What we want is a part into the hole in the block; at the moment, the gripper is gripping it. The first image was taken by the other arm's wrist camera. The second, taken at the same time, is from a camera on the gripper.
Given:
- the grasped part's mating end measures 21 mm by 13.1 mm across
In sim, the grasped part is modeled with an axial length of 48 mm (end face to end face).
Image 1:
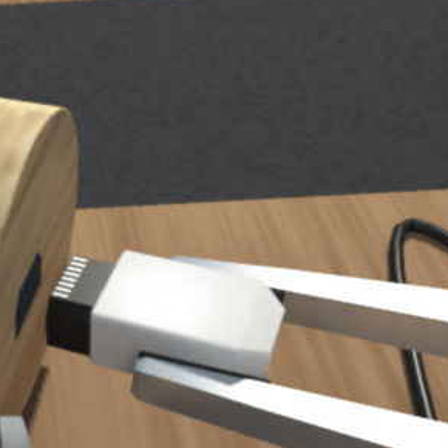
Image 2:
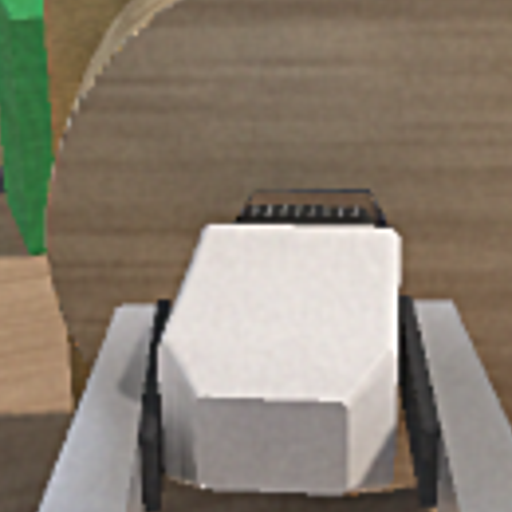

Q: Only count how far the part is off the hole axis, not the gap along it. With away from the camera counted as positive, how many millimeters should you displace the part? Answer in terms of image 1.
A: 2.0 mm

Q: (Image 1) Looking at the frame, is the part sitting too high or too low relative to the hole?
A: Too high

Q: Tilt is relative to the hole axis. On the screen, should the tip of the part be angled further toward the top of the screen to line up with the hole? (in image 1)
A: No

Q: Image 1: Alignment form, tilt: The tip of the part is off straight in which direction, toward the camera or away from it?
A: The tip is off straight by 7° away from the camera.
